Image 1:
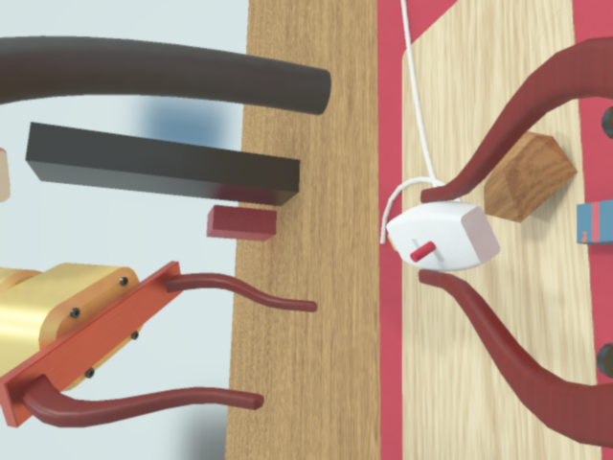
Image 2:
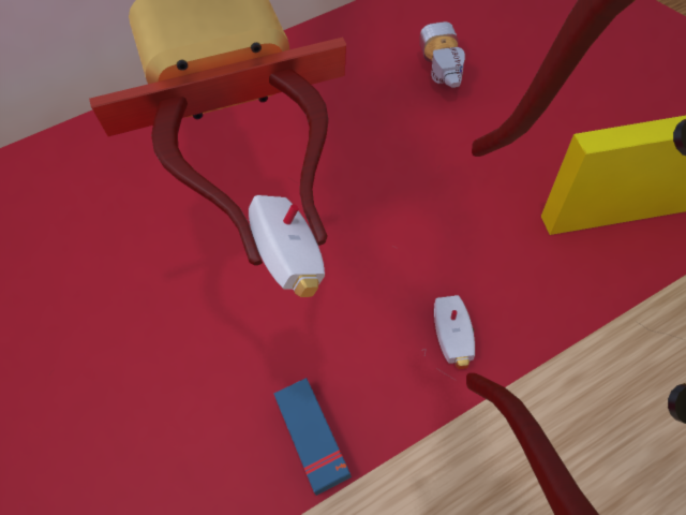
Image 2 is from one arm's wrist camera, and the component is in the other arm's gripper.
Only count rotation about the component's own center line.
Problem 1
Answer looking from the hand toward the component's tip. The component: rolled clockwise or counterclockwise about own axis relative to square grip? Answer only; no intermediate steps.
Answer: Counterclockwise

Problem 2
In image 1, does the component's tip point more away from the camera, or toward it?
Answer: Away
